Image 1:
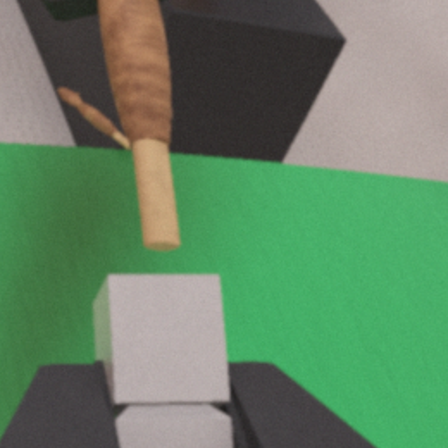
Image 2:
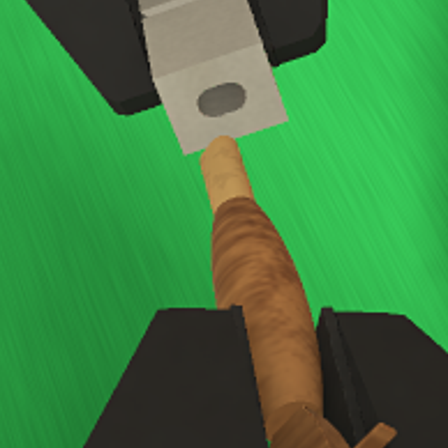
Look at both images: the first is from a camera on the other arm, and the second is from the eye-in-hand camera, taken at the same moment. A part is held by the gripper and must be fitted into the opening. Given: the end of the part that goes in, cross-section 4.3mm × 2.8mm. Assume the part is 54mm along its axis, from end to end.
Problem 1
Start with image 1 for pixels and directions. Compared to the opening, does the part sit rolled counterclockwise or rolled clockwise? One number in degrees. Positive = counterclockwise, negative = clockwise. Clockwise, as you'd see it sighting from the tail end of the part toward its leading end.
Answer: +37

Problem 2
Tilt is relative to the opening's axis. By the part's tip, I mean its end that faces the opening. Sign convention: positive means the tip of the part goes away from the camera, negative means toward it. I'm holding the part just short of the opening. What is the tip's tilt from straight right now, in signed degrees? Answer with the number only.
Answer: 4

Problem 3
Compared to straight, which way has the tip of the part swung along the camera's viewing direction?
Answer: Away from the camera

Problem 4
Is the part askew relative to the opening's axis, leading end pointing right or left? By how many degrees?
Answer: 1° right

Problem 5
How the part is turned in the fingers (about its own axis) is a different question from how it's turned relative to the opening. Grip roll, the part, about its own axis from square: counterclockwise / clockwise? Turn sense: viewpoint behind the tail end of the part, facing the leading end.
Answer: Clockwise

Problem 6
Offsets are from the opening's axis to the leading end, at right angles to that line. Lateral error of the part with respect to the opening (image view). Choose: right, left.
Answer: Right

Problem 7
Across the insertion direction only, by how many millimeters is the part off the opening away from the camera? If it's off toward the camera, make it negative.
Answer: +2.5 mm

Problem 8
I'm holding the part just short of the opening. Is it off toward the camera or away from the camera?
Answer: It's off away from the camera.
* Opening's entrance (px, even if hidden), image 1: (154,289)
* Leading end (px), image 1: (162,246)
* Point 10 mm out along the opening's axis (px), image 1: (146,197)
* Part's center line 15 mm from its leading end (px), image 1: (145,115)
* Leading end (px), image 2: (218,153)
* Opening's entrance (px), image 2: (222,100)
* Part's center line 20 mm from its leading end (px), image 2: (253,274)
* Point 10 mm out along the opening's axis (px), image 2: (236,158)
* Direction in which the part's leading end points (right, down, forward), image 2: [0.06, -0.56, 0.83]
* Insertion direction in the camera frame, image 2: [0.06, -0.62, 0.78]
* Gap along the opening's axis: 5.4 mm
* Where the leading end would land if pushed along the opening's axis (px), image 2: (211,122)
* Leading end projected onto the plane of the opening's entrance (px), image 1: (166,295)

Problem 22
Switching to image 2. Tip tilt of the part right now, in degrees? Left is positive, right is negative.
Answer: +2°

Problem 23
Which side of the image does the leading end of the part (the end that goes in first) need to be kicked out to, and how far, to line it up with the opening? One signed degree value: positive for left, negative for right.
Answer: -2°

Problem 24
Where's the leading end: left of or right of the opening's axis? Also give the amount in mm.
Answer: 1.6 mm left

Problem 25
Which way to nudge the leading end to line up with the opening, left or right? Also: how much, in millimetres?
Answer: 1.6 mm right
